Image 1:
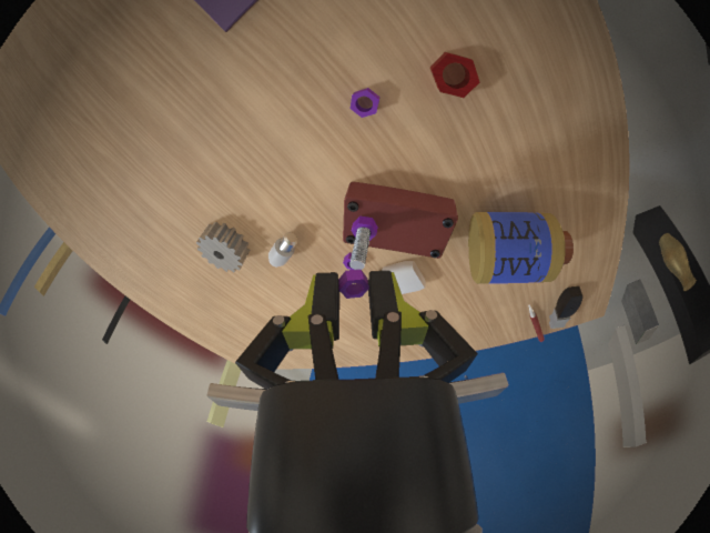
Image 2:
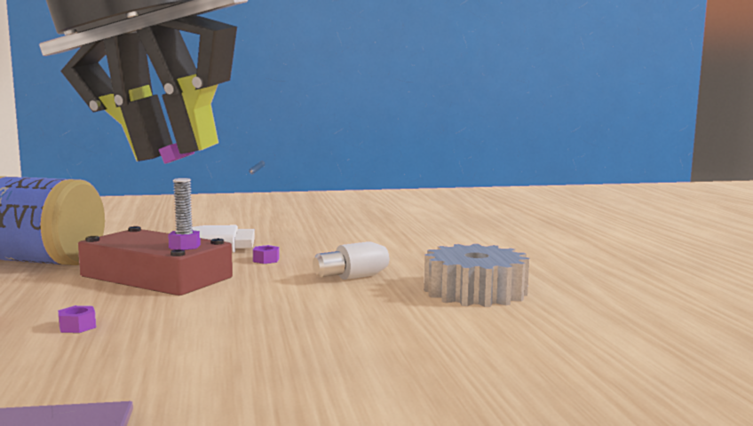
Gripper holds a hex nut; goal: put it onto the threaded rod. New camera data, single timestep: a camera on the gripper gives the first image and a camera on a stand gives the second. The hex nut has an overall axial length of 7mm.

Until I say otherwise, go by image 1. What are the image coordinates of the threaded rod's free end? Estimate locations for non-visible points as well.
(357, 265)

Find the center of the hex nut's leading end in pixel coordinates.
(352, 278)

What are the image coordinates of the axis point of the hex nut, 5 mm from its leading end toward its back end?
(354, 286)

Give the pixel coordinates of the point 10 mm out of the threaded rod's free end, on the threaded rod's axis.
(353, 281)

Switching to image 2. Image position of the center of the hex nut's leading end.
(179, 158)

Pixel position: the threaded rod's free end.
(181, 179)

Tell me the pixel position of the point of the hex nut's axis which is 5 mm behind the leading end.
(175, 148)

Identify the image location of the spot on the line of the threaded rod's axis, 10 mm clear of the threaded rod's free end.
(180, 157)

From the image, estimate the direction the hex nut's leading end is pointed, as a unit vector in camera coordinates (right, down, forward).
[0.34, 0.93, 0.14]

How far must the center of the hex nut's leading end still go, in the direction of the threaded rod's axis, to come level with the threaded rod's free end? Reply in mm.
9.8 mm

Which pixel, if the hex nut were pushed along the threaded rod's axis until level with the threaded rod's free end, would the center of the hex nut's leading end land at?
(180, 180)

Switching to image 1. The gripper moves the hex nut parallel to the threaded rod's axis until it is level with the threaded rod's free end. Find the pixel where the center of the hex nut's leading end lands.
(355, 263)

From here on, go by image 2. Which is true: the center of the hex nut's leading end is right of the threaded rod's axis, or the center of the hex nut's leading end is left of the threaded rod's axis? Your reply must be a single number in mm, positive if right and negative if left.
-0.5

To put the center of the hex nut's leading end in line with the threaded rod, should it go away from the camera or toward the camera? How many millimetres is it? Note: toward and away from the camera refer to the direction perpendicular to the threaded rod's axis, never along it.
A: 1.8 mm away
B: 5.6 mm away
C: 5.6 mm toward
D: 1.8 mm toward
A

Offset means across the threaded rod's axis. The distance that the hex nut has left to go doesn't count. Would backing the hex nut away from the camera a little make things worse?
No

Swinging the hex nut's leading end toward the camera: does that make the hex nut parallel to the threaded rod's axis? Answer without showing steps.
no

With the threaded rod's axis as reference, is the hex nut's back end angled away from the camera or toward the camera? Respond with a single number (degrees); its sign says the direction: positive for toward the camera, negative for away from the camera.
-8

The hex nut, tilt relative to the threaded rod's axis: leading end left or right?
right

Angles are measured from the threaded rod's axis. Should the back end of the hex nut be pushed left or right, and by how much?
Right, 19°

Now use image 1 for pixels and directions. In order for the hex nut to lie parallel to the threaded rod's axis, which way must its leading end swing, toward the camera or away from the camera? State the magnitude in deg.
toward, 9°

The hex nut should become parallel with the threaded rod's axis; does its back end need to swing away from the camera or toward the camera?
away
